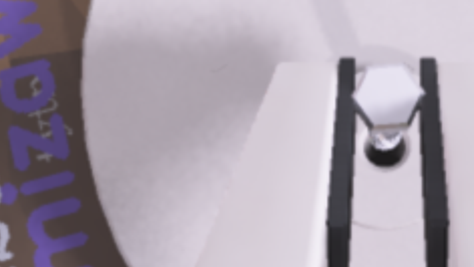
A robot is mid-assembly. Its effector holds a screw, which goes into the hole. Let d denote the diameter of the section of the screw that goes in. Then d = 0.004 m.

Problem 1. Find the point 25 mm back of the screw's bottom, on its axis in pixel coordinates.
(387, 98)

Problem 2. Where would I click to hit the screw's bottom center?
(384, 133)

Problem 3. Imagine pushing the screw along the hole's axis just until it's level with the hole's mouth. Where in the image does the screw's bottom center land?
(384, 144)

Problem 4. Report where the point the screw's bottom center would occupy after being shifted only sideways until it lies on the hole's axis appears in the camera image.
(384, 134)

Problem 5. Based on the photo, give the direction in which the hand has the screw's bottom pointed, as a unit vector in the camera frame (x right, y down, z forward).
[-0.02, 0.17, 0.98]

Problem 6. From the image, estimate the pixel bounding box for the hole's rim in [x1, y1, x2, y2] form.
[363, 125, 405, 166]

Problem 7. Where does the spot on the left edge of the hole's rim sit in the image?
(363, 146)

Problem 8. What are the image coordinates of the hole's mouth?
(384, 146)

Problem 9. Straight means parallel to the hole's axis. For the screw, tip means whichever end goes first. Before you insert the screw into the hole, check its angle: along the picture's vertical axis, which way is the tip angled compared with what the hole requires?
Up
